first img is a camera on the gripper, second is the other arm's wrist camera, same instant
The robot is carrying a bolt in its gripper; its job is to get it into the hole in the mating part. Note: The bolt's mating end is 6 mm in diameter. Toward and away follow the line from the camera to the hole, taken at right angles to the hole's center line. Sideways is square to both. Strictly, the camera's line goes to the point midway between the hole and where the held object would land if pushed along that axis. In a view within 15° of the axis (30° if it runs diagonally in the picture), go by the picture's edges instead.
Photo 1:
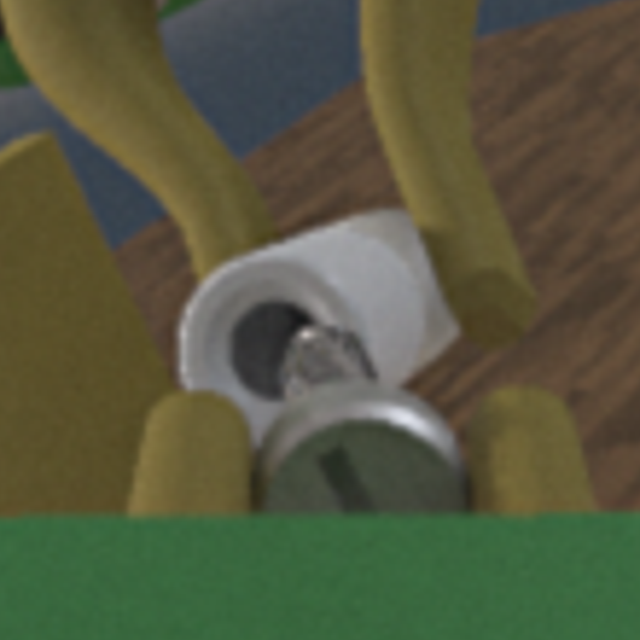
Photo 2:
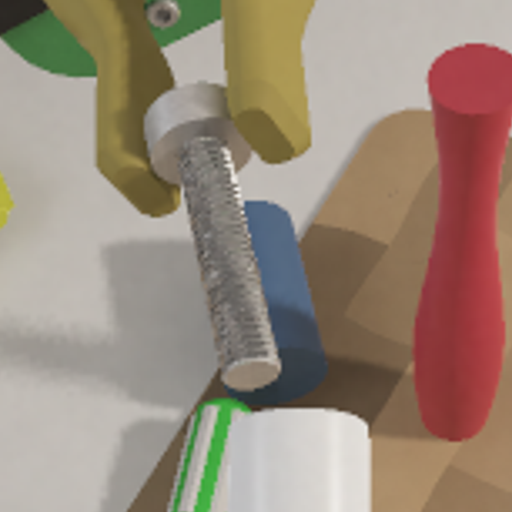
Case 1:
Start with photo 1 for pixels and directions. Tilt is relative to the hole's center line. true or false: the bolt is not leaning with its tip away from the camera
false
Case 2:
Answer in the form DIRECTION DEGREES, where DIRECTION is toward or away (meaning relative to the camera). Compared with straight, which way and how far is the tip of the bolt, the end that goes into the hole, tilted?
away 11
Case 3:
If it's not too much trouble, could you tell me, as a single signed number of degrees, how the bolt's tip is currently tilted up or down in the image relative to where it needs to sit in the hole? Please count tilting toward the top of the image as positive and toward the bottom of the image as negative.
+12°
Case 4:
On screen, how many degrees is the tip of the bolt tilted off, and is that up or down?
12°, up
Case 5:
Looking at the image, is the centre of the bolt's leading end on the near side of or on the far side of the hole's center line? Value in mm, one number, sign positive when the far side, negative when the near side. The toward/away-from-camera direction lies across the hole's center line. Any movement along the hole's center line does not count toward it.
-4
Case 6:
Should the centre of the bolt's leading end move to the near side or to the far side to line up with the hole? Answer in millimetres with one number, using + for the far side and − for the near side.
4
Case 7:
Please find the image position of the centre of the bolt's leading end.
[327, 368]
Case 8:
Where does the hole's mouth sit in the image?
[272, 353]
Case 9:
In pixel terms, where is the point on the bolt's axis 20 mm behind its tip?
[347, 449]
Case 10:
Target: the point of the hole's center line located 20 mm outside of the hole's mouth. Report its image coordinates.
[190, 397]
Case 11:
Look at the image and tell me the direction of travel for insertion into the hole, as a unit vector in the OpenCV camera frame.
[0.26, 0.12, 0.96]
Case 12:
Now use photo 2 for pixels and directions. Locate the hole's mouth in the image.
[298, 425]
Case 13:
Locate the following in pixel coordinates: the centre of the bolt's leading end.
[252, 375]
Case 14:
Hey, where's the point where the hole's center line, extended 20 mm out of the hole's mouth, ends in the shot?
[298, 232]
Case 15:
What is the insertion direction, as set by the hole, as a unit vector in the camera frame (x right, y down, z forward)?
[-0.01, 0.96, -0.29]
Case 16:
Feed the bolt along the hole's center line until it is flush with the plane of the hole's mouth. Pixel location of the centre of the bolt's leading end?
[252, 432]
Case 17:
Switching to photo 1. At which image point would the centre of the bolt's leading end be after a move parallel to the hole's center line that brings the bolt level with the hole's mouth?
[345, 356]
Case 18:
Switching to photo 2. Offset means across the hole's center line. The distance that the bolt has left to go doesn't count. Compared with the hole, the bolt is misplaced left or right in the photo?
Left
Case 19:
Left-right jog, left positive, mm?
-4 mm
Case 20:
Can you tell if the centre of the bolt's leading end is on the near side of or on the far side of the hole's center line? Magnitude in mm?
far side, 2 mm
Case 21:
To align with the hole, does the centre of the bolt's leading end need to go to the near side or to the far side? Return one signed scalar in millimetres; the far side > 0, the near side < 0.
-2
